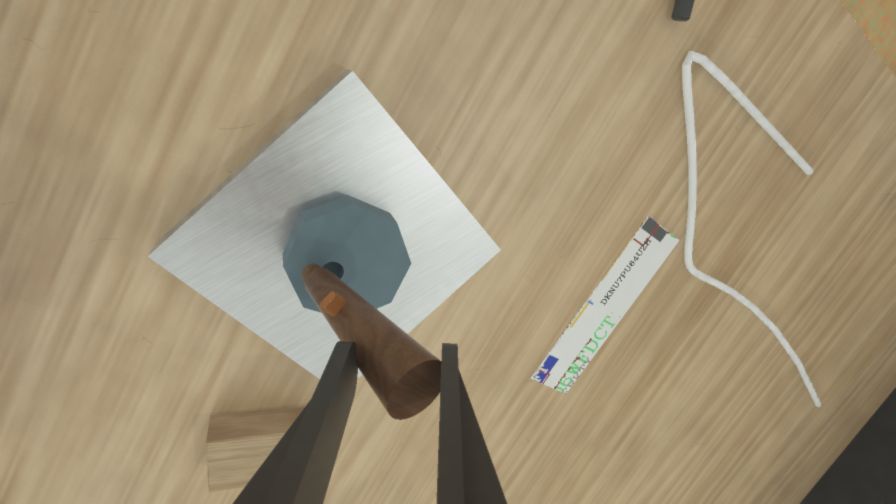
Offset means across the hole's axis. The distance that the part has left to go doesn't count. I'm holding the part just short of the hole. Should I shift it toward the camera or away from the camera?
I should shift it away from the camera.
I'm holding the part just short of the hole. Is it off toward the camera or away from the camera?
It's off toward the camera.
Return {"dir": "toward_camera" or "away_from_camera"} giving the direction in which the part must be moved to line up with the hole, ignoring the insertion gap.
{"dir": "away_from_camera"}
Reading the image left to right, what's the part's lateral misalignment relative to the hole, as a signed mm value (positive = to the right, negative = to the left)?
-8 mm
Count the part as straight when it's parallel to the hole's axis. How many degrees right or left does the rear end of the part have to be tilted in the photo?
19° left.
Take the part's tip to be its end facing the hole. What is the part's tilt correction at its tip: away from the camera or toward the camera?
The tip needs 12° away from the camera.
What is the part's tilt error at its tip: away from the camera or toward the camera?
The tip is off by 12° toward the camera.
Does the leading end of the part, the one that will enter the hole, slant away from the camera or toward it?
toward
